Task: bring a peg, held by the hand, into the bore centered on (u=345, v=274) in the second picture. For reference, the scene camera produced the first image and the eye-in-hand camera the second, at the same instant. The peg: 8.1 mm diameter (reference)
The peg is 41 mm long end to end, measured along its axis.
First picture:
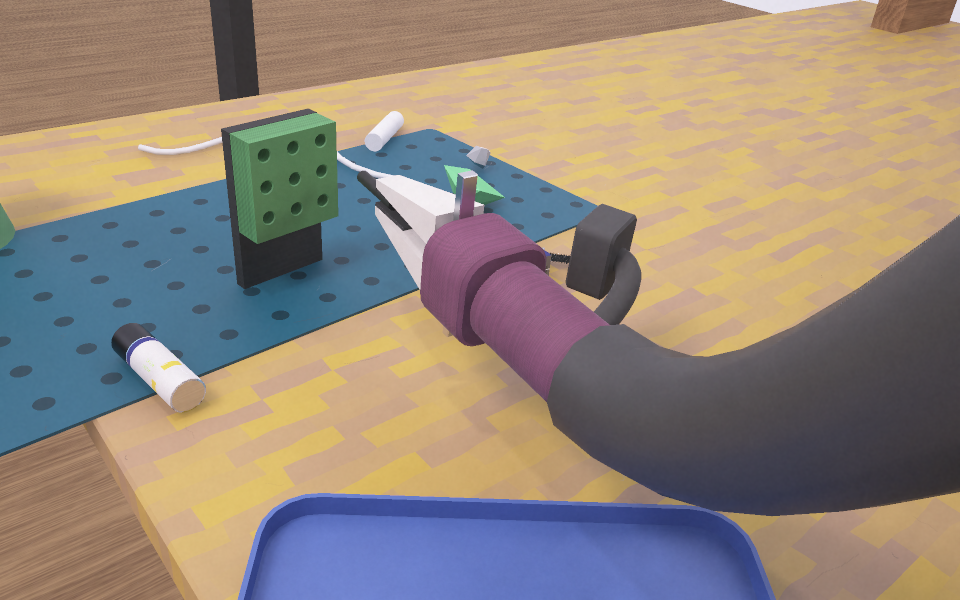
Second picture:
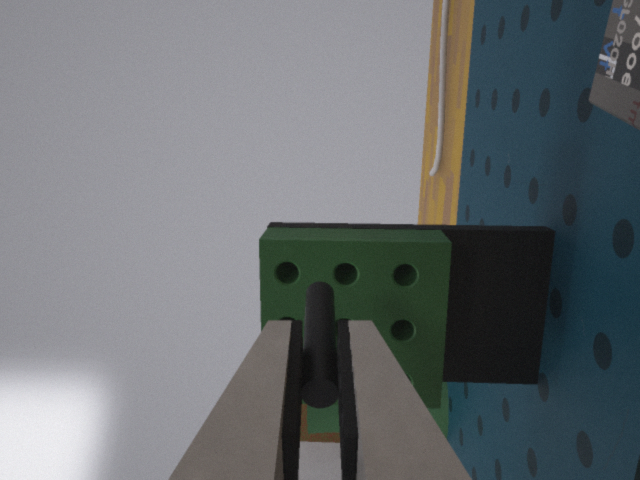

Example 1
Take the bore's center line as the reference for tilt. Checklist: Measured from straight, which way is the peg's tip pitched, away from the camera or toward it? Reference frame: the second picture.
The tip is pitched 11.4° toward the camera.

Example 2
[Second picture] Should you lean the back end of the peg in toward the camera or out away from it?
toward

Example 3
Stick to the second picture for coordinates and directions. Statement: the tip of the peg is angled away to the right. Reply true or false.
false

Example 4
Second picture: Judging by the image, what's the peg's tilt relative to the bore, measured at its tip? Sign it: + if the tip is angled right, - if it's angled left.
-3.6°

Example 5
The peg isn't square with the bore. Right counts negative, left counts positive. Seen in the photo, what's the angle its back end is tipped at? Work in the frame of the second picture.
-3.6°

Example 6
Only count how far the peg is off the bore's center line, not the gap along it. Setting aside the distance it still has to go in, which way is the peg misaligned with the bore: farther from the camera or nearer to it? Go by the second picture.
Nearer

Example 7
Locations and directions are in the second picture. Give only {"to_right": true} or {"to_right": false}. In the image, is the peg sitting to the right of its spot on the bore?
{"to_right": false}

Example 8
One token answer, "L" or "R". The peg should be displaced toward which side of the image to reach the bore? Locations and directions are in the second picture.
R
